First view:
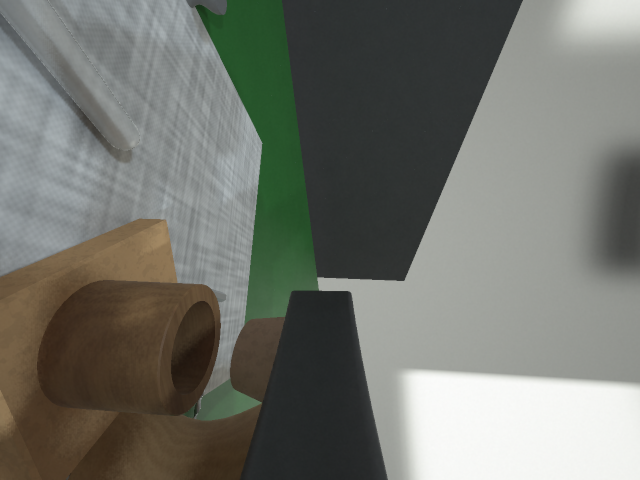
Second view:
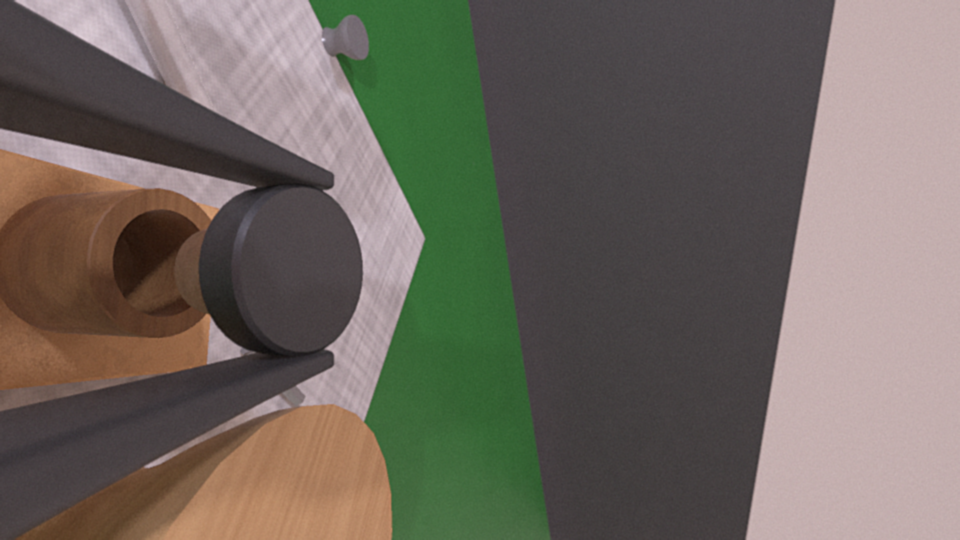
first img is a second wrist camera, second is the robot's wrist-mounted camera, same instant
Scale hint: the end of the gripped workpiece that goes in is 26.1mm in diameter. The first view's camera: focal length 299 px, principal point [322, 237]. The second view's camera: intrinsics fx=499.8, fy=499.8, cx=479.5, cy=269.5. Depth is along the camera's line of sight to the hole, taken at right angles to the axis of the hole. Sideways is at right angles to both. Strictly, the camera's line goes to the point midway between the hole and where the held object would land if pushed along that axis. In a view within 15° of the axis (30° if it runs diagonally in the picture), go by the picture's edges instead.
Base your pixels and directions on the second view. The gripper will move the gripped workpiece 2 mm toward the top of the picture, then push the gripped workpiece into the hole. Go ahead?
No. Tilt the gripped workpiece's rear end 8° further from the camera, pivoting on its leading end. Then make that move, and guide it straight in.
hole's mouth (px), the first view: [196, 345]
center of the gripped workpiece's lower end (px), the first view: [247, 353]
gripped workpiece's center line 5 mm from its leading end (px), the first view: [262, 356]
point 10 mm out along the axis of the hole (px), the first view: [228, 347]
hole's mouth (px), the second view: [166, 263]
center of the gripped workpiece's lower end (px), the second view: [216, 271]
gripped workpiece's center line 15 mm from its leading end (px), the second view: [261, 270]
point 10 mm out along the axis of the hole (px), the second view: [198, 262]
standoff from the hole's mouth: 15 mm
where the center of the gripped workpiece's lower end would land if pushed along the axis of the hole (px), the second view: [167, 271]
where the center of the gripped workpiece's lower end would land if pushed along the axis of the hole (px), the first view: [197, 350]
